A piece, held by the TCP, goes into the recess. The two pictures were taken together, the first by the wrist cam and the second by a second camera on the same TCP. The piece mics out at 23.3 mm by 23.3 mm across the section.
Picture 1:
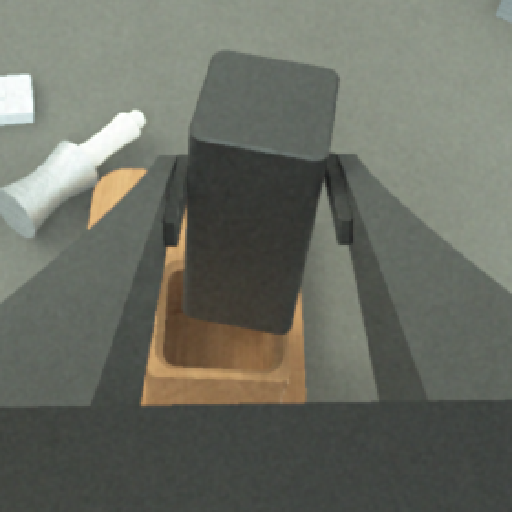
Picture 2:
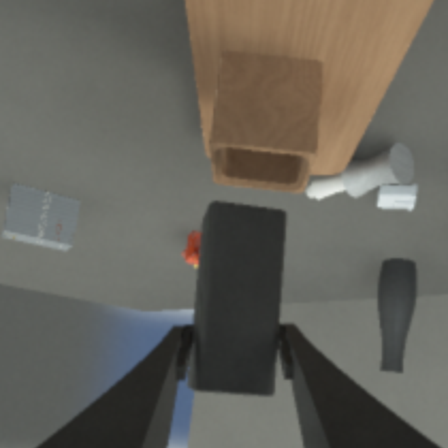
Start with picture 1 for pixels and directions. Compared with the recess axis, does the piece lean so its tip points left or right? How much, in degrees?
Right, 2.1°
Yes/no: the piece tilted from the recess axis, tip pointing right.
Yes
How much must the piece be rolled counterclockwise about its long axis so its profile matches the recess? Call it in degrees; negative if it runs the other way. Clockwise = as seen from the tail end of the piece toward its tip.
10.1
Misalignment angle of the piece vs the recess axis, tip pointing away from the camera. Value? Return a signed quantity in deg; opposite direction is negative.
-1.1
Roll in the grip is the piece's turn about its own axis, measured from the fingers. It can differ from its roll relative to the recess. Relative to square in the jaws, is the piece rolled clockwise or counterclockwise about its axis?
Clockwise
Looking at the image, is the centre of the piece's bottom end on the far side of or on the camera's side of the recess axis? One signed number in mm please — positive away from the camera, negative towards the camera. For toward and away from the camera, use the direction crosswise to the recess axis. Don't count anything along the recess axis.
-0.4
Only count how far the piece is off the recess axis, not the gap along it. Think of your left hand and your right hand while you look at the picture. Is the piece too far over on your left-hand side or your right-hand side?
It's too far over on the right-hand side.
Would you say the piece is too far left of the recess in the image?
No
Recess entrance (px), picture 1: [220, 313]
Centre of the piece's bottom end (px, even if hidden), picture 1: [244, 280]
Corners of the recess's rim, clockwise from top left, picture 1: [169, 264], [274, 270], [276, 367], [161, 362]
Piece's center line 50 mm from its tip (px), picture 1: [265, 116]
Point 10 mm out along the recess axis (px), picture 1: [224, 290]
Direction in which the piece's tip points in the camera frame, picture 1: [-0.09, 0.72, 0.69]
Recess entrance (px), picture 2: [260, 171]
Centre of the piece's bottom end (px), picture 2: [242, 215]
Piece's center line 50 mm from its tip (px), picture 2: [229, 378]
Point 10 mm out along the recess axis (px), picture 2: [256, 201]
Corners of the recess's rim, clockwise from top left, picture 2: [219, 148], [305, 158], [295, 190], [221, 181]
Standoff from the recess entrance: 15.6 mm
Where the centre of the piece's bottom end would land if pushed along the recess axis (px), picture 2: [248, 168]
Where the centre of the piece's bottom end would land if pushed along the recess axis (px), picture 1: [237, 318]
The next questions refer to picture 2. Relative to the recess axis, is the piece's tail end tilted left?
No
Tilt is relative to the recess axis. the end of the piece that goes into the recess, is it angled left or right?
left
